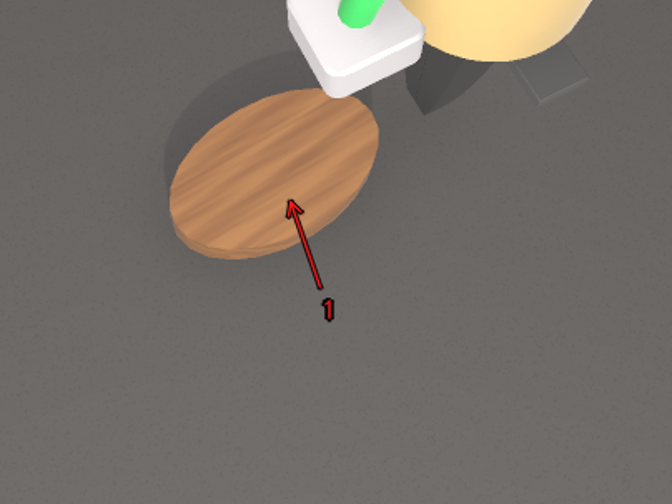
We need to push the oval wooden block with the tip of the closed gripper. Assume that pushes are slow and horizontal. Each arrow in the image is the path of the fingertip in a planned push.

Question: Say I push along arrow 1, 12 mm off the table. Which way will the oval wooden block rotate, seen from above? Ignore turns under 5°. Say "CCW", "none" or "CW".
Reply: none
